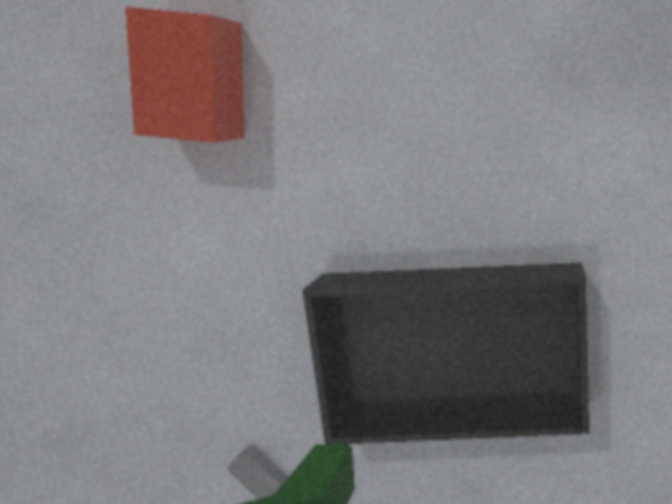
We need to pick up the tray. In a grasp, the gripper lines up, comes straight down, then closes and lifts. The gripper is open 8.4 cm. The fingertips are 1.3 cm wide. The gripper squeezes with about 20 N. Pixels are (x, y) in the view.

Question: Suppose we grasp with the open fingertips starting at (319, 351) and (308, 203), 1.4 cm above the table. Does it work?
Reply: No
